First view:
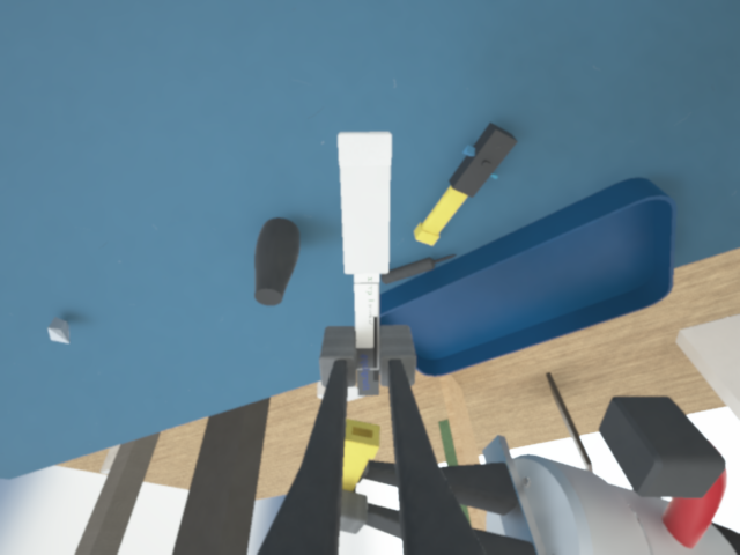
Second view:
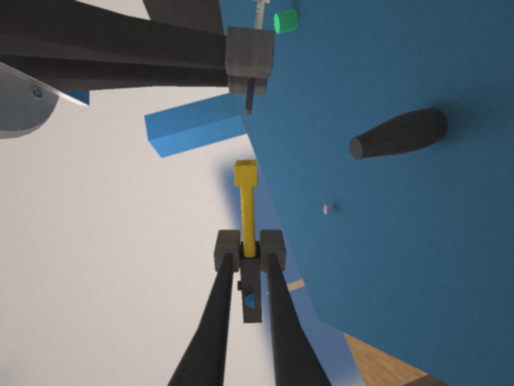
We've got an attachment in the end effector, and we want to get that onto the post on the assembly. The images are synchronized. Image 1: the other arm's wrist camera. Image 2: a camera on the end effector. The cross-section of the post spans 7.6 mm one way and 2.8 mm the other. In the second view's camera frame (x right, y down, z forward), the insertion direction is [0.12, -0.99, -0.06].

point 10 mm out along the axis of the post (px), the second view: (245, 136)
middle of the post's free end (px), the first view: (368, 394)
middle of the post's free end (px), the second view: (248, 112)
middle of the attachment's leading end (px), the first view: (362, 432)
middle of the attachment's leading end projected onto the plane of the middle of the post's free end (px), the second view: (251, 114)
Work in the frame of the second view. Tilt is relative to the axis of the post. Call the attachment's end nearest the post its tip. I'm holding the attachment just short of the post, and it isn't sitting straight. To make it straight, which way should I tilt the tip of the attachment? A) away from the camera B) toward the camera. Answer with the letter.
A
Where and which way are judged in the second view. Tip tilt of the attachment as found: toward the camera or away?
As found, the tip is tilted 15° toward the camera.
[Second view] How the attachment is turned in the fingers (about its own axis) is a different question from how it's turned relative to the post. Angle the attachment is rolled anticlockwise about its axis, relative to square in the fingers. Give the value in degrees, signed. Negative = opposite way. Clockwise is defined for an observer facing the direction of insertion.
+1
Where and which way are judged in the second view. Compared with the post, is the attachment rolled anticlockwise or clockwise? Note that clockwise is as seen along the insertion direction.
anticlockwise
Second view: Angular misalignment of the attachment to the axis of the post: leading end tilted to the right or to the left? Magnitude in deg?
9° left
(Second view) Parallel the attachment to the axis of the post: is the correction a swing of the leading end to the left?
no
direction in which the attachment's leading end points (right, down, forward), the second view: [-0.03, -0.94, -0.33]
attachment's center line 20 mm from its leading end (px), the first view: (351, 459)
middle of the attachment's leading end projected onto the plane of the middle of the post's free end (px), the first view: (361, 391)
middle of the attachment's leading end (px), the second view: (246, 162)
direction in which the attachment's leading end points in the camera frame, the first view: [0.26, -0.81, -0.52]
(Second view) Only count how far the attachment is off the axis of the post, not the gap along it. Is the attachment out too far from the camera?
Yes
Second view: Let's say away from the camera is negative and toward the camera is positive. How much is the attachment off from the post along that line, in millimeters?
-2.5 mm
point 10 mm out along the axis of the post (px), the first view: (368, 415)
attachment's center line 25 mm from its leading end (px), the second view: (248, 215)
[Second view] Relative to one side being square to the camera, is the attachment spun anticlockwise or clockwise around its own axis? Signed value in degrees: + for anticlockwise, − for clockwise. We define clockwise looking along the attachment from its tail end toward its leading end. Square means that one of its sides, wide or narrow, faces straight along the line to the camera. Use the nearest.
+2
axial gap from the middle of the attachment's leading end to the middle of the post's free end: 20.5 mm
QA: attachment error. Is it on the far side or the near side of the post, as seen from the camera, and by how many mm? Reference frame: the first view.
Far side, 1.8 mm
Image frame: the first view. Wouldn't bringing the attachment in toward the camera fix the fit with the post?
Yes
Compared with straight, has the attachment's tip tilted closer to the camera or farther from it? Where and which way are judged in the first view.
Closer to the camera.
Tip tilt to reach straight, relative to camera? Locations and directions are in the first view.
10° away from the camera.
